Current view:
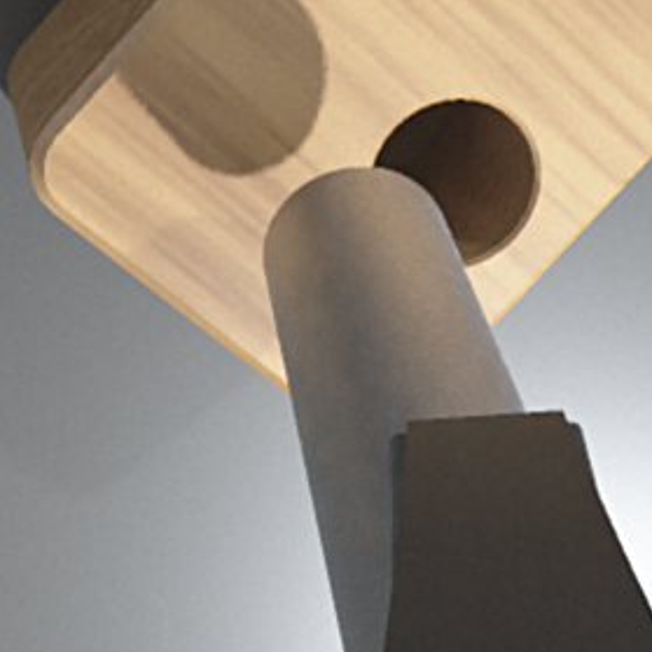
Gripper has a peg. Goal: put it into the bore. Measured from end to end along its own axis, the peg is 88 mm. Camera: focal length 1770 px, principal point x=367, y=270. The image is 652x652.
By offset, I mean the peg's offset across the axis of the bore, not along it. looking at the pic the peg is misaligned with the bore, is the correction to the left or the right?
to the right

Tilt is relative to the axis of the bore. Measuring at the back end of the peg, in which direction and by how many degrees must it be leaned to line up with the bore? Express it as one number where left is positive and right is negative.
-6°

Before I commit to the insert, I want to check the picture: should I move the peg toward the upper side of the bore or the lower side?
Move it toward the upper side in the picture.

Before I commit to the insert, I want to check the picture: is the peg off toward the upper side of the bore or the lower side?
It's off toward the lower side in the picture.

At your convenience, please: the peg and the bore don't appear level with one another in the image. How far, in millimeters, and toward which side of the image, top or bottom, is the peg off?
Toward the bottom, 1.3 mm

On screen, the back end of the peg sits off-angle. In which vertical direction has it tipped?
Down

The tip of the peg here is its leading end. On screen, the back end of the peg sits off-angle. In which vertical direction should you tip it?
Up
